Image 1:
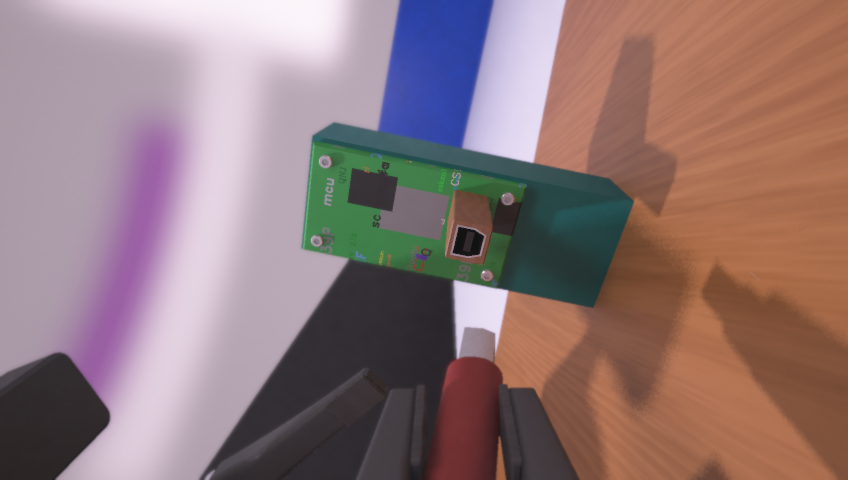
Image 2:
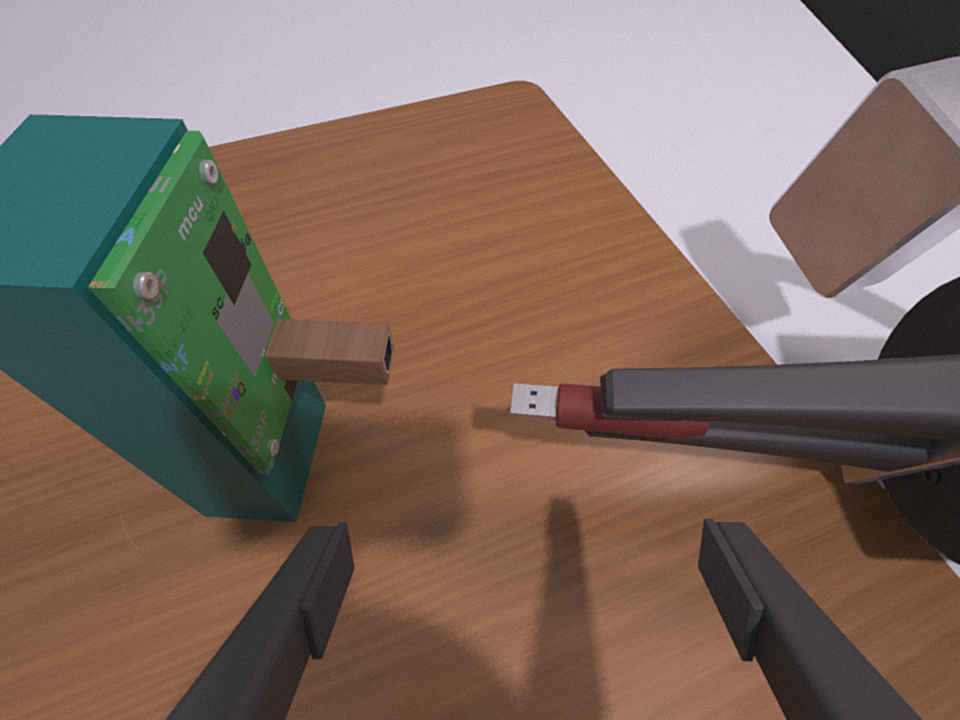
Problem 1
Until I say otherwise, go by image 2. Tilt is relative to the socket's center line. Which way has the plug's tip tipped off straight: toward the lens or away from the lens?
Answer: Away from the lens, by 8°.

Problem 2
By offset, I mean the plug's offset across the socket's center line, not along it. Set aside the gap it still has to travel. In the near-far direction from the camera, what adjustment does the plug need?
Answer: Move it farther from the camera.

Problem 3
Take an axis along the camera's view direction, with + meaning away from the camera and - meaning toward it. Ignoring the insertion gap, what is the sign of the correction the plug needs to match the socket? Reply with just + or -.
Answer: +

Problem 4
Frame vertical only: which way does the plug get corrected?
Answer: Toward the top

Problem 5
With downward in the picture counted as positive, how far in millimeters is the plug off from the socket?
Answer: +11.1 mm

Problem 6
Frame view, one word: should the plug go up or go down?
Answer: up

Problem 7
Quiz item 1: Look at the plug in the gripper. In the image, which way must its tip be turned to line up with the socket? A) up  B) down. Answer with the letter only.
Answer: B

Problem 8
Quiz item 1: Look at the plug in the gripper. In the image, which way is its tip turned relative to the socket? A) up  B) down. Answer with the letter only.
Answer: A
